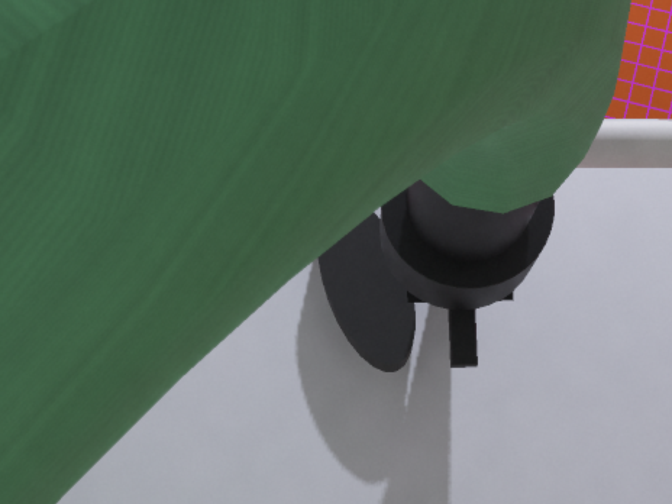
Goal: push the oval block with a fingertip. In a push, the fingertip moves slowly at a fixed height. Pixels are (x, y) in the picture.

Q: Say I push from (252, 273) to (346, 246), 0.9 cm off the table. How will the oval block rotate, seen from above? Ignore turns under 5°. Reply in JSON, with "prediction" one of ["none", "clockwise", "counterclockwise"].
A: {"prediction": "clockwise"}
